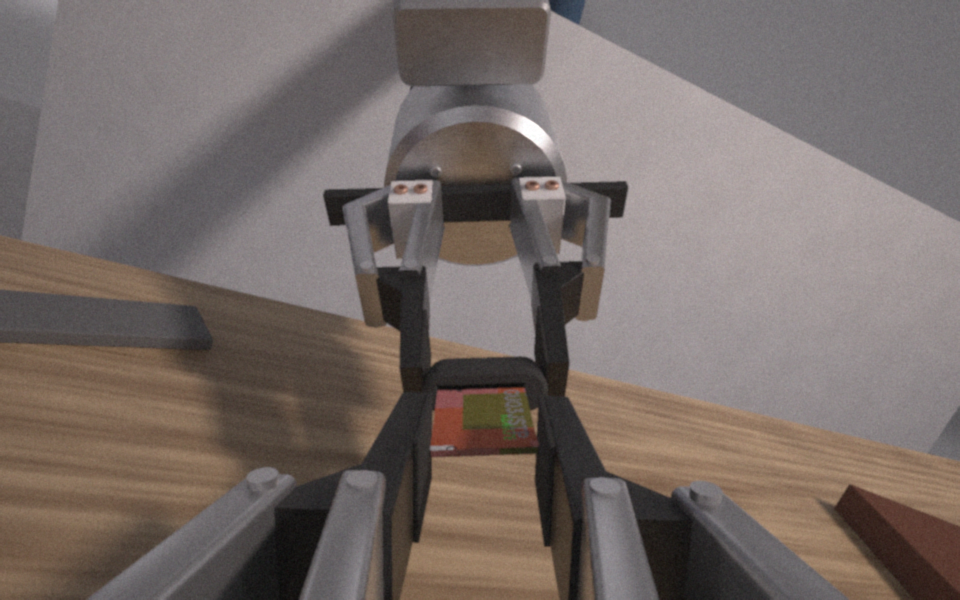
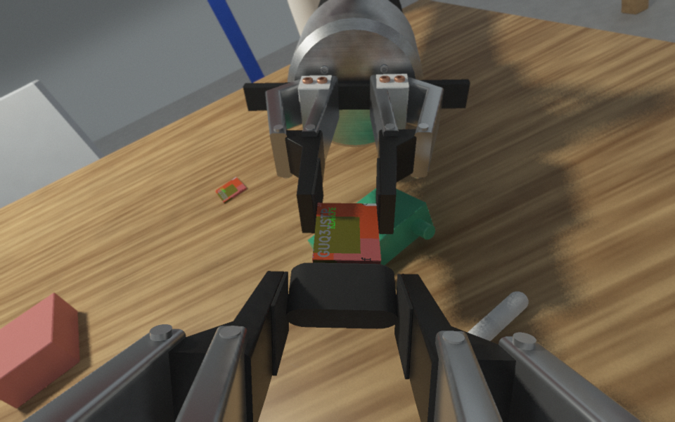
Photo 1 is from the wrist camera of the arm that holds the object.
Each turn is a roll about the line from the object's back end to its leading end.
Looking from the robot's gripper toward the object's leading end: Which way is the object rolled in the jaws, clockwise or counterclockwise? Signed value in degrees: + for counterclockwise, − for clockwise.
3
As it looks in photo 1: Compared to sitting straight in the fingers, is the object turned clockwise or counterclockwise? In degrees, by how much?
counterclockwise, 3°
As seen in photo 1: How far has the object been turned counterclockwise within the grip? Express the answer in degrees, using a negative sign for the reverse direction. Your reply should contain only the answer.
3
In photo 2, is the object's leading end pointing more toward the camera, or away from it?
toward
